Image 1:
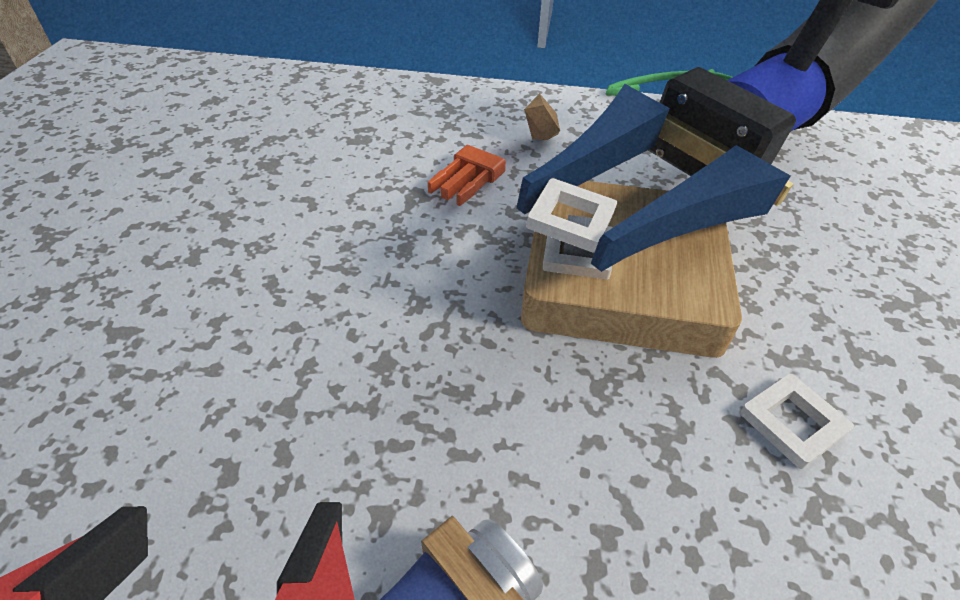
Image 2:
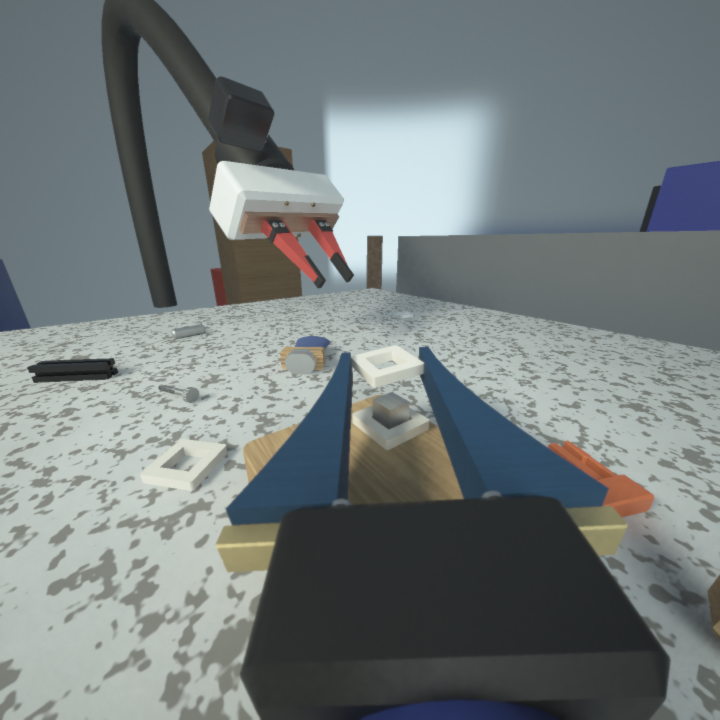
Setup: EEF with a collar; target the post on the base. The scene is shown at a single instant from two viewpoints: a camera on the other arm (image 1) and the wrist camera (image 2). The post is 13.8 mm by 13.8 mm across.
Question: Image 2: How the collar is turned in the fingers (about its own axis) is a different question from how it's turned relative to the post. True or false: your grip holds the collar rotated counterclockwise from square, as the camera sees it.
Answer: True

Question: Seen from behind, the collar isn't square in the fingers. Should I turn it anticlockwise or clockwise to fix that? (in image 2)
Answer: clockwise

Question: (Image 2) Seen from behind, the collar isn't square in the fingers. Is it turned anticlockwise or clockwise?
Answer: anticlockwise

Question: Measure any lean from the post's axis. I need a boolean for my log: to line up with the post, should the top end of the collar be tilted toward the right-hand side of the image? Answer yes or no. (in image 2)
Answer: yes

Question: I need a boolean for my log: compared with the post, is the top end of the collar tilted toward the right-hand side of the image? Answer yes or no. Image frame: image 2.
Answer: no

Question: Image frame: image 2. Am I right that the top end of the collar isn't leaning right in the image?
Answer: Yes

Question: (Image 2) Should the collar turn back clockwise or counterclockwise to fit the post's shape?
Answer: counterclockwise

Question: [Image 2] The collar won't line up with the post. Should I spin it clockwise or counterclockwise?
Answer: Spin it 13.0° counterclockwise.

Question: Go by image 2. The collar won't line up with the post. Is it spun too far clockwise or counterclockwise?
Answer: It's spun 13.0° too far clockwise.

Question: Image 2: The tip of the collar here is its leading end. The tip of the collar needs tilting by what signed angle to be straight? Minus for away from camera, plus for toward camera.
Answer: +4.0°

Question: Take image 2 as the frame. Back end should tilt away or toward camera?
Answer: away

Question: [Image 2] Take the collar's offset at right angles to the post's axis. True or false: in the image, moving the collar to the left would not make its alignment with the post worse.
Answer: False

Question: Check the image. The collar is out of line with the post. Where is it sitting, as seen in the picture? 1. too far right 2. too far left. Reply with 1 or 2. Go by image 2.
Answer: 2

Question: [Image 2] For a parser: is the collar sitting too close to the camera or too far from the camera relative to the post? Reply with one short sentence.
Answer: It is too far from the camera.

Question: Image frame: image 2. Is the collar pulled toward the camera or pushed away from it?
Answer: pushed
